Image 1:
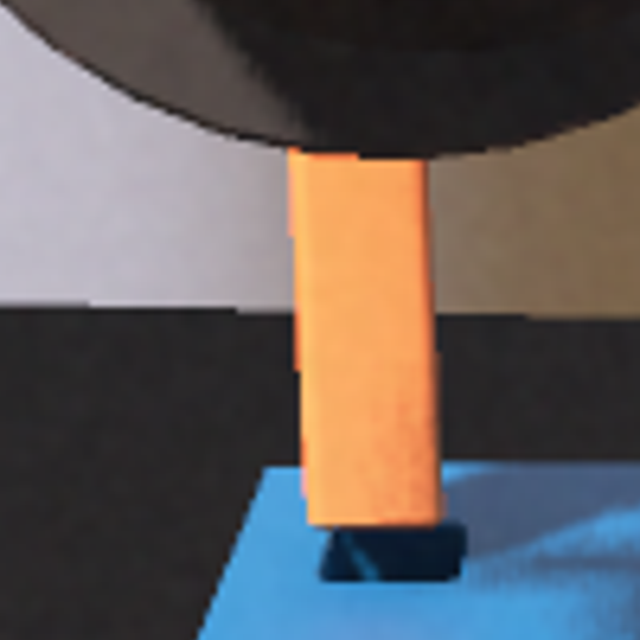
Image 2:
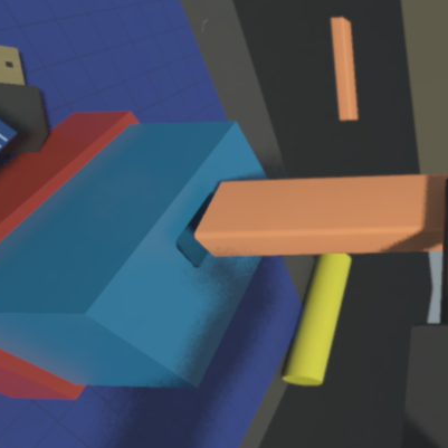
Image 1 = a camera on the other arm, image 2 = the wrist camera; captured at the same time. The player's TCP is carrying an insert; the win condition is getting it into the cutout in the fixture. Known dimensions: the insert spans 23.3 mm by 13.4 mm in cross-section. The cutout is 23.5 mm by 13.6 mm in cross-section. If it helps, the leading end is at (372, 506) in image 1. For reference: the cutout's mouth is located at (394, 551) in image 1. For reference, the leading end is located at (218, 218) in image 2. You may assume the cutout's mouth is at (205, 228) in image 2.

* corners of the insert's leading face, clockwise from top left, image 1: (310, 487), (426, 484), (438, 527), (315, 529)
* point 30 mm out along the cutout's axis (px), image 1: (379, 259)
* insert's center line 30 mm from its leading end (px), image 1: (358, 215)
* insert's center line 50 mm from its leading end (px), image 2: (364, 213)
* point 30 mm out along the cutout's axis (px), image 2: (292, 228)
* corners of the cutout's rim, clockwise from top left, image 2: (212, 190), (231, 216), (198, 269), (174, 244)
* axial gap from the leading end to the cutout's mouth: 4.0 mm
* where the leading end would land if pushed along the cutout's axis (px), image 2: (206, 218)
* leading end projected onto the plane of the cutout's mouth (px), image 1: (374, 544)
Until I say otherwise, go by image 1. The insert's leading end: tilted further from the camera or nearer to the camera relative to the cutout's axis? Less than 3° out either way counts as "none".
none
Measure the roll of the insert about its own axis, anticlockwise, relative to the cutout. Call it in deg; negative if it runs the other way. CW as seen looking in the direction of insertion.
5.6
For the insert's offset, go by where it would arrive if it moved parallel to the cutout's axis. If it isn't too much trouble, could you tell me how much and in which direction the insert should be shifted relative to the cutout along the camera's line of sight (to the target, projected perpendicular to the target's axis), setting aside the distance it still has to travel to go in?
3.0 mm toward the camera
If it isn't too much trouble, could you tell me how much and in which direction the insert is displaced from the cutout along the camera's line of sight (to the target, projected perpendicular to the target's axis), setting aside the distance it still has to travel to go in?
3.0 mm away from the camera
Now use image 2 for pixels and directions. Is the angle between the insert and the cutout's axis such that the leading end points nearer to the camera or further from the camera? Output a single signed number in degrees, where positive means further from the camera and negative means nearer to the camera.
-1.3
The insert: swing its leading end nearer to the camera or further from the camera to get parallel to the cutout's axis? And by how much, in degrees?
further, 1.3°
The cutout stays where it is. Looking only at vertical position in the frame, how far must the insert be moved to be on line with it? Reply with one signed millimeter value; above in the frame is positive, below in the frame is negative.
-3.5 mm
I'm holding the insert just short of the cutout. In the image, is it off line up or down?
up
